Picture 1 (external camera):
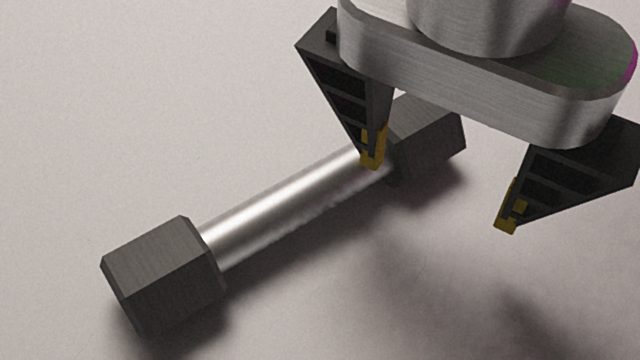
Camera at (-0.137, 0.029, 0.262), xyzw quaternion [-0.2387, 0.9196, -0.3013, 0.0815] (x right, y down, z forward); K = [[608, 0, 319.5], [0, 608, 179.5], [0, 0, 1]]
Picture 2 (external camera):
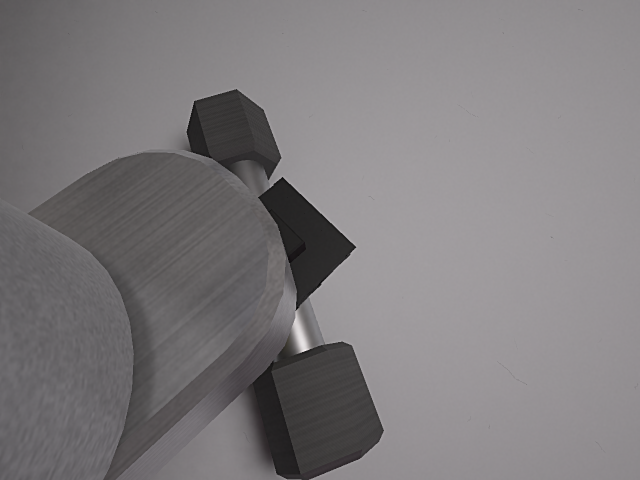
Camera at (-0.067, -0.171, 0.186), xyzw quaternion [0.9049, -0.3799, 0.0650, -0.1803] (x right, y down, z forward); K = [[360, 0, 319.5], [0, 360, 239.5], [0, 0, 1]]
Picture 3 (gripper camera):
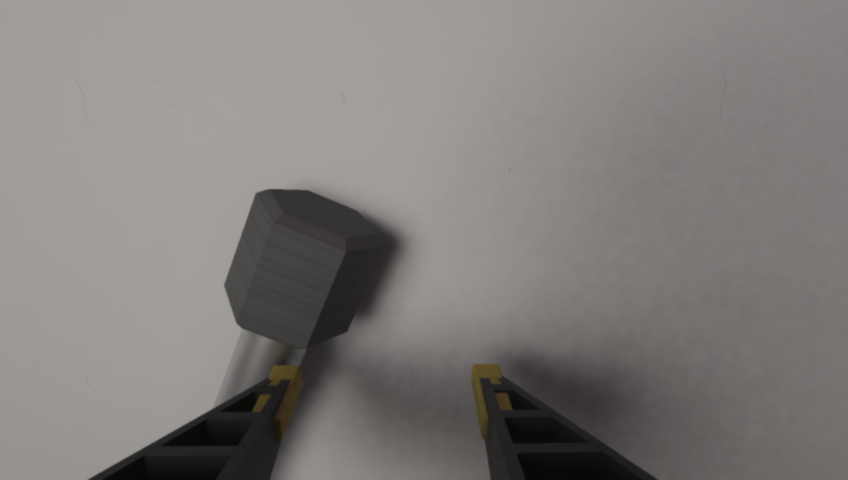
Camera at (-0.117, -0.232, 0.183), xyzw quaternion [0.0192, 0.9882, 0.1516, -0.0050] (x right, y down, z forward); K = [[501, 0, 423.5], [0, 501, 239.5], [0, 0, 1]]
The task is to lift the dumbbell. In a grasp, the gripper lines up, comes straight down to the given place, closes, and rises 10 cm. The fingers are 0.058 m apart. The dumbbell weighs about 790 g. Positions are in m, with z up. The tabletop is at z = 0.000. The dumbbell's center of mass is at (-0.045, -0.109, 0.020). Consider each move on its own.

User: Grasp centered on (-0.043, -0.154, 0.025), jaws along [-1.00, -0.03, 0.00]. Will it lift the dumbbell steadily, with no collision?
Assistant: No

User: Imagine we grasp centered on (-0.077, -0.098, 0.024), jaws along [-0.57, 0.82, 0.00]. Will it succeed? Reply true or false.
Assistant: false
